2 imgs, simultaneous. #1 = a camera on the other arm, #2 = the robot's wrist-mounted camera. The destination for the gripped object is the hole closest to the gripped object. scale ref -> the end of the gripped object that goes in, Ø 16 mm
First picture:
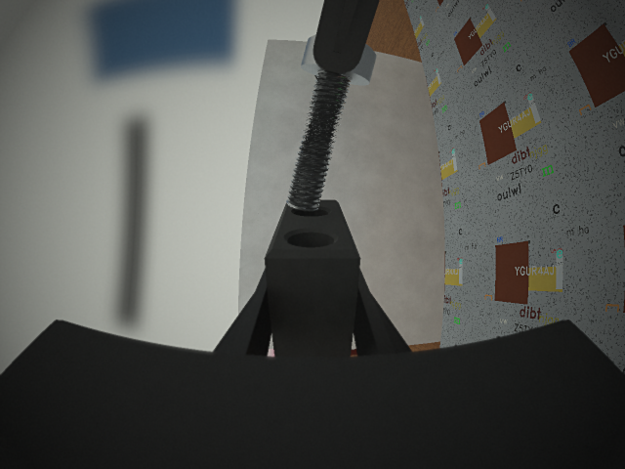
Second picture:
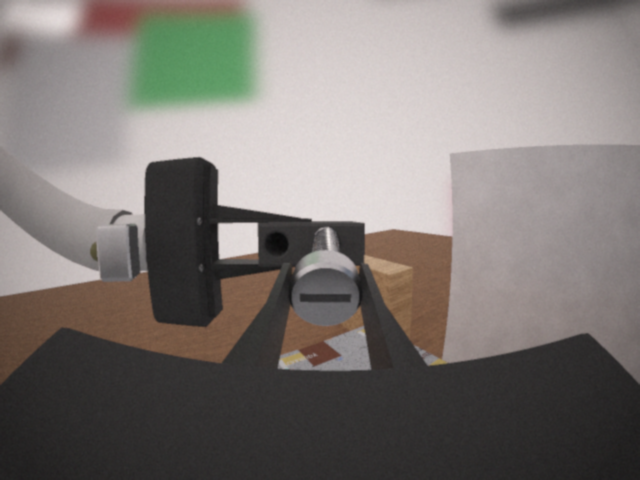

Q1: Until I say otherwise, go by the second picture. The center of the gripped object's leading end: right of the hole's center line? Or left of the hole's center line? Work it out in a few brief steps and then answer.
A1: Tip at (326, 238), hole at (327, 244)
Gap along the axis ≈ 2.8 mm
Pushed straight in, it lands at (325, 238)
Its miss has a component of 2.0 px left
Scale that way ≈ 1.48 px/mm
Offset = 2.0 / 1.48 = 1.4 mm
So: Left

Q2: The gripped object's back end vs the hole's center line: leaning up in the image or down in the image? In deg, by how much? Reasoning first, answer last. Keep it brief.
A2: Tip at (326, 238)
50 mm back along its center line: (325, 270)
If it were straight, that would be at (332, 247)
The difference has a component of 23.9 px down in the image
At about 2.04 px/mm, that's 23.9 / 2.04 = 11.7 mm
Its back end leans asin(11.7 / 50) = 14° that way, so its tip points up in the image
So: 14° down

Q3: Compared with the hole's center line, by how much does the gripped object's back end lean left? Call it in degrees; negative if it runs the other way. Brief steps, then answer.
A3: Tip at (326, 238)
50 mm back along its center line: (325, 270)
If it were straight, that would be at (332, 247)
The difference has a component of 6.1 px left
At about 2.06 px/mm, that's 6.1 / 2.06 = 3.0 mm
Its back end leans asin(3.0 / 50) = 3° that way, so its tip points right
So: 3

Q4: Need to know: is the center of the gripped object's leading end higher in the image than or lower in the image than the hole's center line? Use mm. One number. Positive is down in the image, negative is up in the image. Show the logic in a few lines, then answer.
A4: Tip at (326, 238), hole at (327, 244)
Gap along the axis ≈ 2.8 mm
Pushed straight in, it lands at (325, 238)
Its miss has a component of 6.3 px up in the image
Scale that way ≈ 1.48 px/mm
Offset = 6.3 / 1.48 = 4.3 mm
So: -4.3
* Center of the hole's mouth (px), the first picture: (311, 210)
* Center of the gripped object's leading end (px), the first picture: (302, 205)
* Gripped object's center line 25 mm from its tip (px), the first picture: (314, 153)
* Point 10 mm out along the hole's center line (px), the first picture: (311, 190)
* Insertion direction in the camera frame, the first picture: [0.00, 0.94, 0.35]
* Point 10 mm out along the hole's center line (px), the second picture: (328, 245)
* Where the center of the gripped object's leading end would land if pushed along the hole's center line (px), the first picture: (302, 211)

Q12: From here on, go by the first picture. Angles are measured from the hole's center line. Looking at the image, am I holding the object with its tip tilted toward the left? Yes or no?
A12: Yes

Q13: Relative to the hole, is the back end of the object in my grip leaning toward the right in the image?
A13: Yes
